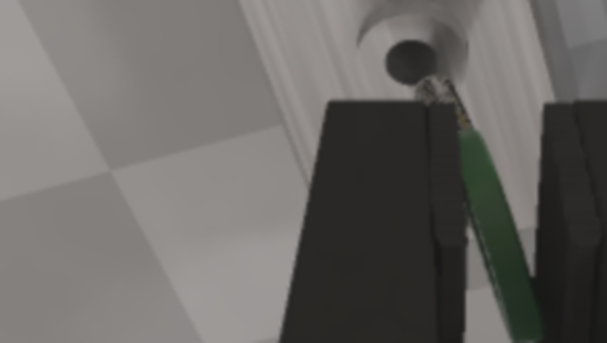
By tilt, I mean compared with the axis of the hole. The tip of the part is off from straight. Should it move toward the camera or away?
toward

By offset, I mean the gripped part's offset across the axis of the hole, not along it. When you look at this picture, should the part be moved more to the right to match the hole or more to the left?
left

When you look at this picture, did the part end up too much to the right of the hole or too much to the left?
right

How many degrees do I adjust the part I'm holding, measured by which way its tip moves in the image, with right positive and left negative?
8.2°

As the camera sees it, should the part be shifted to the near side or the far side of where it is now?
the near side
